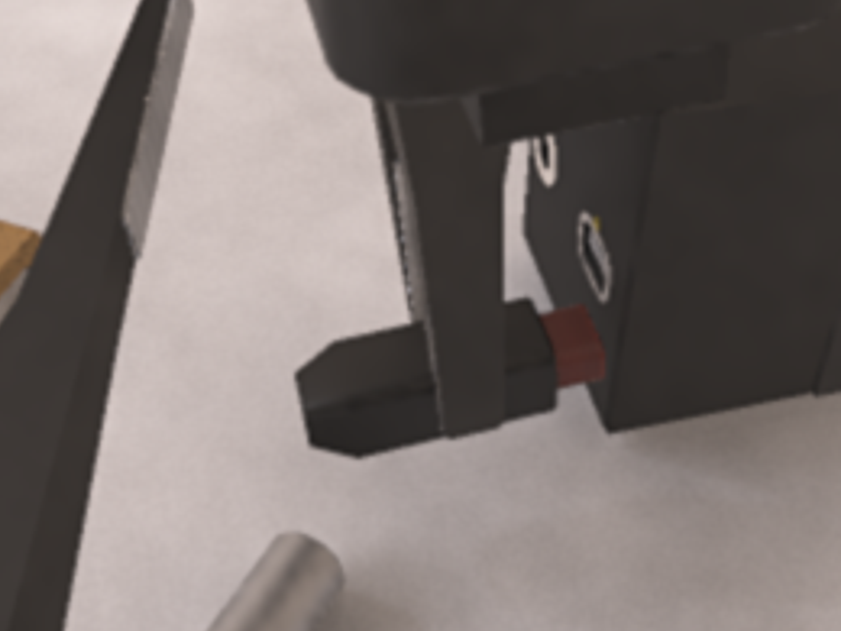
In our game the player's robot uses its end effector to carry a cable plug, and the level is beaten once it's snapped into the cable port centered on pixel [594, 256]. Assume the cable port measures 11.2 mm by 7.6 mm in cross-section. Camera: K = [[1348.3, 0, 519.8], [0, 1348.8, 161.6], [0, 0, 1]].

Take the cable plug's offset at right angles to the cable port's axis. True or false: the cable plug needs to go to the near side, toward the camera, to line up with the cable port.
False
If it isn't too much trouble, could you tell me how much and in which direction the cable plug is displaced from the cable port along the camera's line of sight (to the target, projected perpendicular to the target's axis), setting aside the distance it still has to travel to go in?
8.2 mm toward the camera
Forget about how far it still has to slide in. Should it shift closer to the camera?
No
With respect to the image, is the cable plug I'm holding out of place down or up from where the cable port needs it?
down
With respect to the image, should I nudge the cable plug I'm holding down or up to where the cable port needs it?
up
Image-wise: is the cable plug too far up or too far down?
Too far down
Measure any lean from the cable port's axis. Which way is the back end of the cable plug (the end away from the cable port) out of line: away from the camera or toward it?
Away from the camera
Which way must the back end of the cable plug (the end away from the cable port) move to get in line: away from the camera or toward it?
Toward it
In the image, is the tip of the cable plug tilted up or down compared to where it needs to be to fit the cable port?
up
